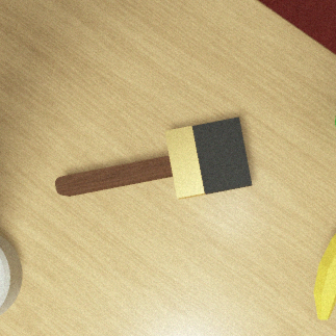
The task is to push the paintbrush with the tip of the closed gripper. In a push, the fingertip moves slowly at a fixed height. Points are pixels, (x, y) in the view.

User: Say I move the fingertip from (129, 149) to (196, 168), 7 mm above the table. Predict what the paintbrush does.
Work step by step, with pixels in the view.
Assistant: In the view, it goes mostly right.
The center of mass is at (176, 165).
The push's line passes through the center of mass.
Pushing right, through the center of mass, slides it with almost no turn.
Answer: It slides along with almost no turn.
